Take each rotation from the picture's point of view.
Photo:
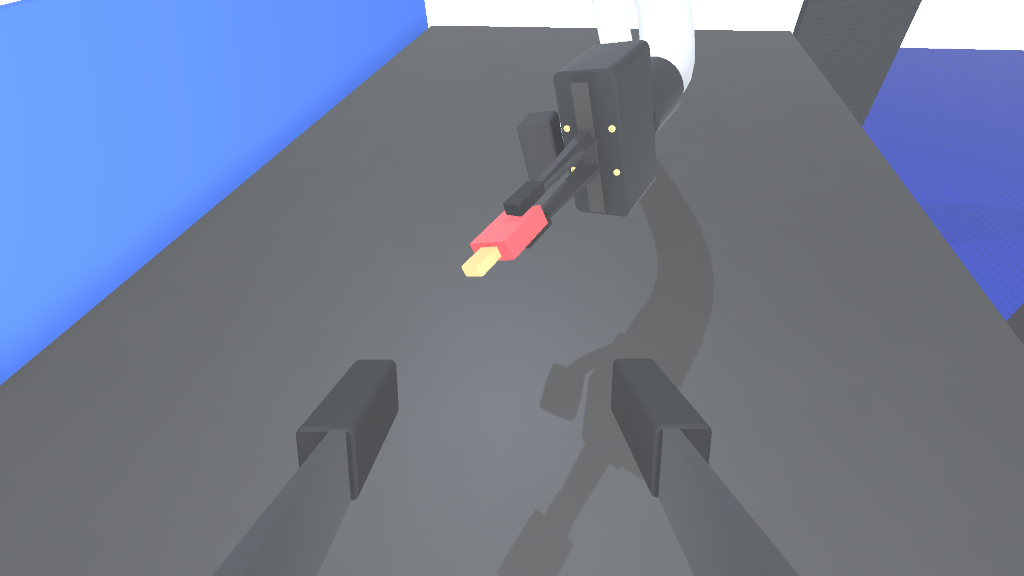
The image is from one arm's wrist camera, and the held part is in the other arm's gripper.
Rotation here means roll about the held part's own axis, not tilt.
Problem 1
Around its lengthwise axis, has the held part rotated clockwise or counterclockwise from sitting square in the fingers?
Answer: Counterclockwise
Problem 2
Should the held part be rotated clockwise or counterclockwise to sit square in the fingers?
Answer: Clockwise
